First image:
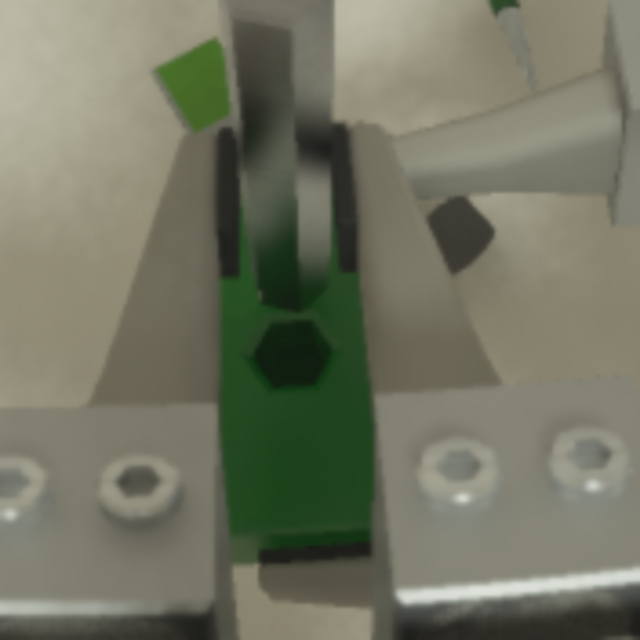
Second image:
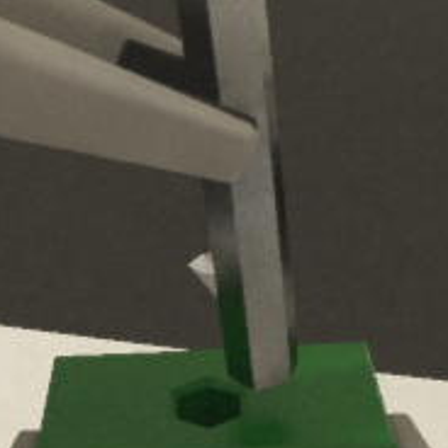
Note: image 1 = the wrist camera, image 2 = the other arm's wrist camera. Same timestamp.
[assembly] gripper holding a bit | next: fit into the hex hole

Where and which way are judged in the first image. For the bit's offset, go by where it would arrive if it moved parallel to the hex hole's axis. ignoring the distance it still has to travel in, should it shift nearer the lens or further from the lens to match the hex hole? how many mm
nearer the lens, 7.4 mm
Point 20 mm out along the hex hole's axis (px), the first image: [275, 287]
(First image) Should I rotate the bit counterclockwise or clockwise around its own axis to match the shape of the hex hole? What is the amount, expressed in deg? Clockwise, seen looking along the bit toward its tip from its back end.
Counterclockwise, 17 degrees
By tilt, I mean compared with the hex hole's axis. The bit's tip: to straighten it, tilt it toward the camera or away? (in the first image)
Toward, by 5°.
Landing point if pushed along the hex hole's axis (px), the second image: [263, 400]
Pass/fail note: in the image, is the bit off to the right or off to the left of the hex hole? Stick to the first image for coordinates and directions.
Off to the right
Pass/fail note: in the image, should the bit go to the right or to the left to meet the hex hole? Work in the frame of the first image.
To the left
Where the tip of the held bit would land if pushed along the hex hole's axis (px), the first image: [293, 294]
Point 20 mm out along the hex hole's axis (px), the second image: [202, 274]
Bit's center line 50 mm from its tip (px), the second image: [222, 13]
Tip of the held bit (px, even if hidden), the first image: [289, 278]
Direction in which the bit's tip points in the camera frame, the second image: [0.14, 0.83, 0.54]
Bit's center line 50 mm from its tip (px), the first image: [280, 94]
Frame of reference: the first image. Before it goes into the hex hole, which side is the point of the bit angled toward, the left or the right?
It's angled toward the left.
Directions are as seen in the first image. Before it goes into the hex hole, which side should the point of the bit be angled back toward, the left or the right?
It should be angled back toward the right.
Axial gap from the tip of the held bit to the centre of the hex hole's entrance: 5.0 mm
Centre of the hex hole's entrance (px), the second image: [208, 401]
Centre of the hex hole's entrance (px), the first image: [291, 351]
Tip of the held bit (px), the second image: [263, 371]
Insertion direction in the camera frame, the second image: [0.06, 0.87, 0.49]
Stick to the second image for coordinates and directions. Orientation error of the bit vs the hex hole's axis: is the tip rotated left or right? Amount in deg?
Right, 4 degrees
